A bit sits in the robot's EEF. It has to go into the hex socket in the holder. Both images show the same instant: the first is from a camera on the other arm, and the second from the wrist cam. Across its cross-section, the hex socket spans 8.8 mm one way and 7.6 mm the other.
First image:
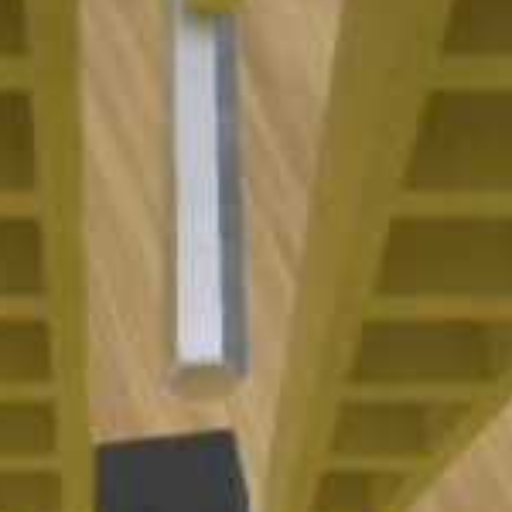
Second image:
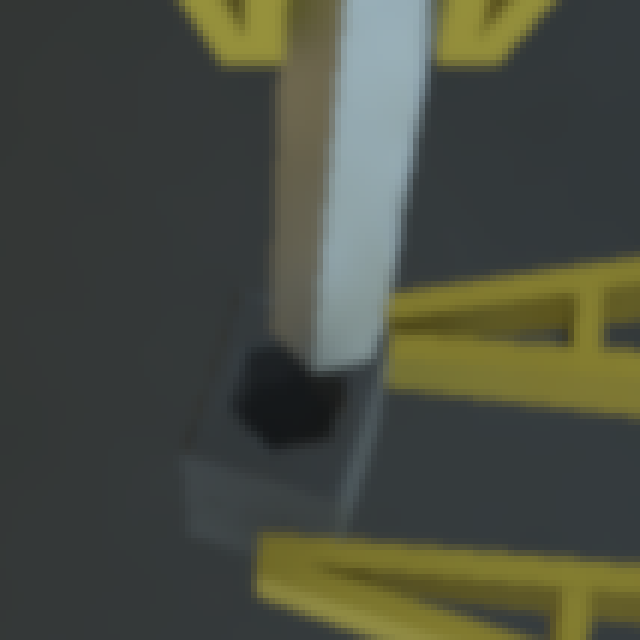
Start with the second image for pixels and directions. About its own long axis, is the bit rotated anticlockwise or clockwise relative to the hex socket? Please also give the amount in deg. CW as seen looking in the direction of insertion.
2° anticlockwise
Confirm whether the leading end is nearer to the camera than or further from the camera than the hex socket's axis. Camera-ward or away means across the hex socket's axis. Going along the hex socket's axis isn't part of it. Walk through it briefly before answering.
The second image: leading end at (328, 318), hex socket at (288, 392)
The first image: leading end at (204, 383), hex socket at (173, 465)
Let g be the gap along the axis, d the offset away from the second image's camera, and s the offset to the right in the second image
s ≈ 2.5 mm
In the second image it looks 5.1 mm out along the axis: 0.3 g + 0.96 d - 0.02 s = 5.1
In the first image it looks 7.9 mm out along the axis: 0.86 g - 0.04 d + 0.51 s = 7.9
Solving: g = 7.8 mm, d = 2.9 mm
Final answer: further
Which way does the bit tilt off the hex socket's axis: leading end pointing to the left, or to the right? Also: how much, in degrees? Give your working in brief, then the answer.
Leading end at (328, 318)
30 mm back along its center line: (346, 142)
If it were straight, that would be at (342, 149)
The difference has a component of 3.1 px to the right
At about 17.3 px/mm, that's 3.1 / 17.3 = 0.2 mm
Its back end leans asin(0.2 / 30) = 0° that way
Final answer: 0°
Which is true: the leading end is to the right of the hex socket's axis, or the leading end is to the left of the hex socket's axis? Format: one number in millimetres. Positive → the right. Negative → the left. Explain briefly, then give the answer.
Leading end at (328, 318), hex socket at (288, 392)
Gap along the axis ≈ 7.8 mm
Pushed straight in, it lands at (325, 354)
Its miss has a component of 35.5 px to the right
Scale that way ≈ 14.0 px/mm
Offset = 35.5 / 14.0 = 2.5 mm
Final answer: +2.5
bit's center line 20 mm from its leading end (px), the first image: (201, 220)
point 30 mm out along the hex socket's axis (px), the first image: (167, 220)
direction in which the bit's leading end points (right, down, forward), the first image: [-0.01, 0.90, -0.44]
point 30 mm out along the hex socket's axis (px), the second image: (293, 243)
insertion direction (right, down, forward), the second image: [0.01, 0.43, 0.90]
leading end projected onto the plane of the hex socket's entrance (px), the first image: (207, 452)
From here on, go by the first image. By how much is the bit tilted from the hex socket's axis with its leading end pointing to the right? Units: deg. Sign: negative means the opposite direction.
-1
